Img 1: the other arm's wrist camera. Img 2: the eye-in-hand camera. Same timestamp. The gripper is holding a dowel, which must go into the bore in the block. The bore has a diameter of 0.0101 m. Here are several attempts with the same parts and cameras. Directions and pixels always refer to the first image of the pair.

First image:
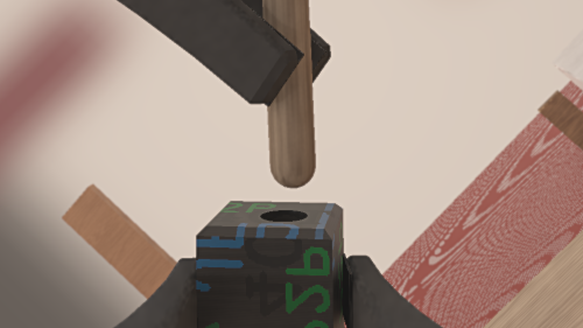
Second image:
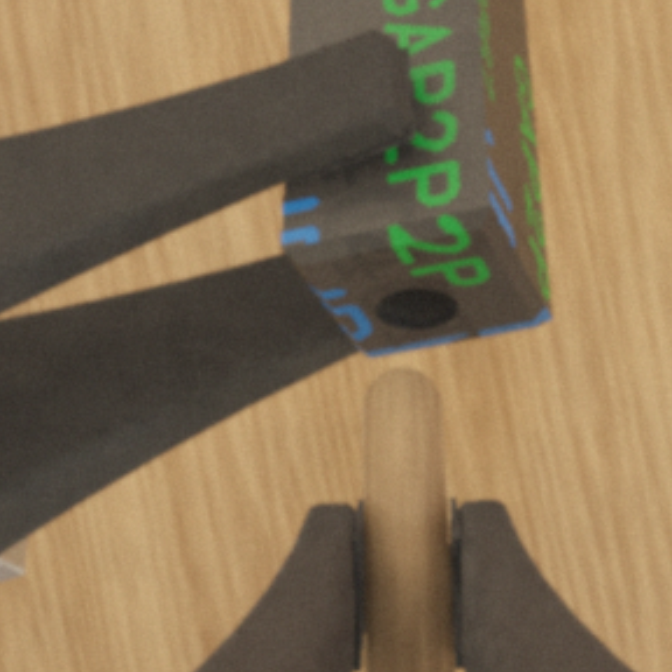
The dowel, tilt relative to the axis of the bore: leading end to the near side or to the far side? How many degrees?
2° to the near side

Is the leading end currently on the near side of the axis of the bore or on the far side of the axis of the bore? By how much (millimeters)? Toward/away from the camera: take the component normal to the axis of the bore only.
3.4 mm to the near side

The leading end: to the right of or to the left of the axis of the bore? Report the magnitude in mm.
2.2 mm right

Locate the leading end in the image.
(293, 187)

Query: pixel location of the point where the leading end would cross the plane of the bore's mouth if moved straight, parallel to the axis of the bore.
(294, 219)

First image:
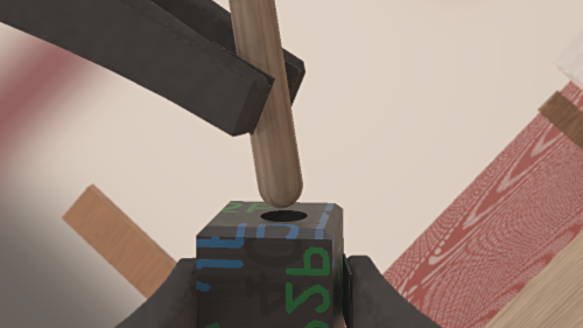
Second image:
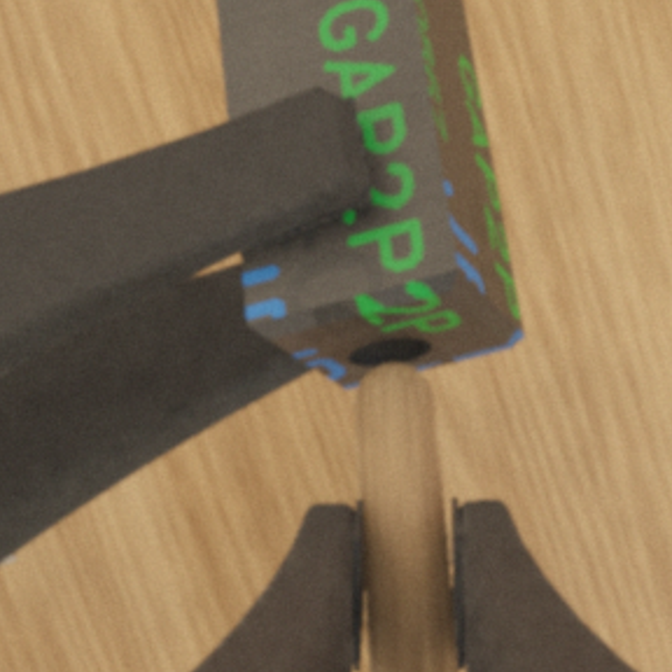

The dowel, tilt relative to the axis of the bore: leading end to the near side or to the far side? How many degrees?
0°

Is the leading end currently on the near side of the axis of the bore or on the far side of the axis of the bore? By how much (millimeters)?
0.0 mm

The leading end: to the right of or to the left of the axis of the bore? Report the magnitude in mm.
0.0 mm

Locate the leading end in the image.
(283, 207)

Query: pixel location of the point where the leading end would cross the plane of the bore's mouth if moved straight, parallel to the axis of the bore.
(283, 215)

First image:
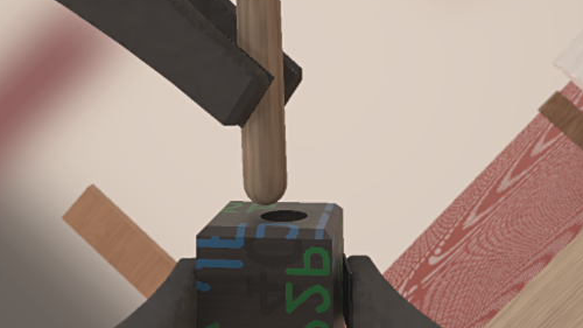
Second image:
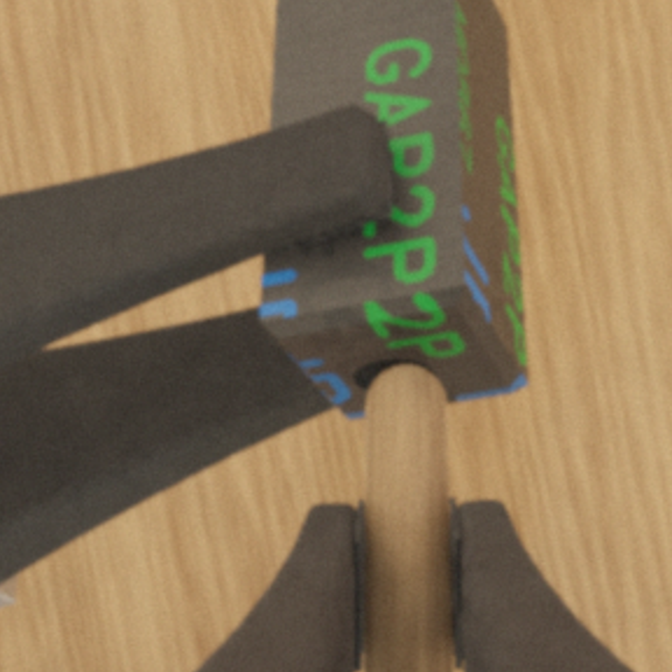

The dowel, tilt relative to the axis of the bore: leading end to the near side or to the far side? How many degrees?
1° to the near side

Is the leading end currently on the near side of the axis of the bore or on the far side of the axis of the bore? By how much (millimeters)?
3.7 mm to the far side

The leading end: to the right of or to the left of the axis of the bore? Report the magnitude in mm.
3.8 mm left

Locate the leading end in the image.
(266, 204)

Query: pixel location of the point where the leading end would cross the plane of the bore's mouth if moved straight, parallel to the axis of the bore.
(266, 211)

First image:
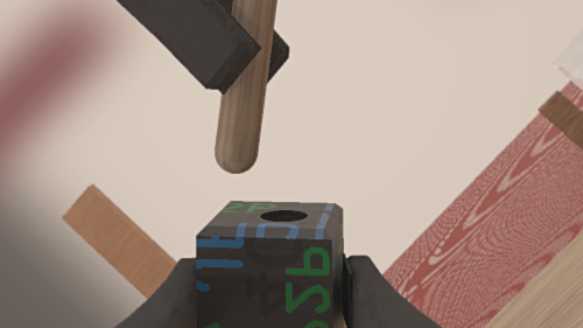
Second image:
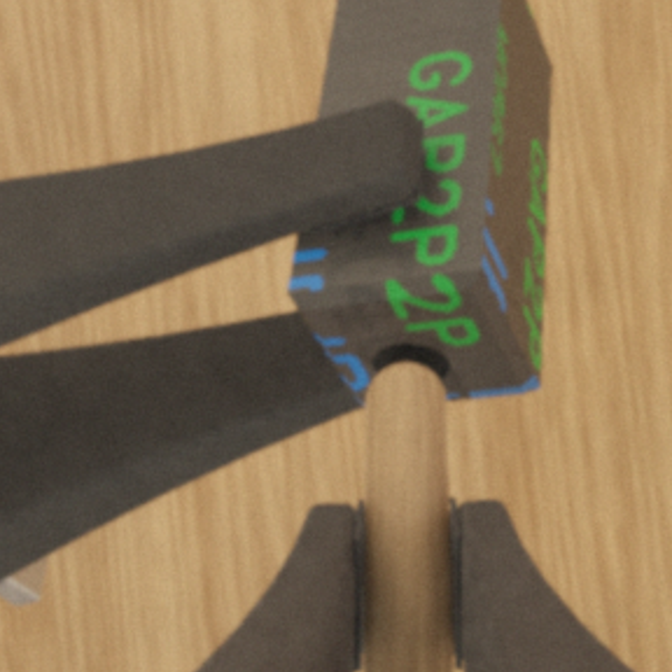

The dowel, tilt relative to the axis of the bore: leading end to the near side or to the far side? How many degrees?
2° to the near side

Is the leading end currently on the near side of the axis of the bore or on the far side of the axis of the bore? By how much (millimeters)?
6.1 mm to the far side

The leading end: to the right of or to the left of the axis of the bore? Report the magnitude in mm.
10.6 mm left

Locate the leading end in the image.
(233, 173)

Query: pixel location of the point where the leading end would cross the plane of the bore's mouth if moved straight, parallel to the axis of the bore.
(234, 210)
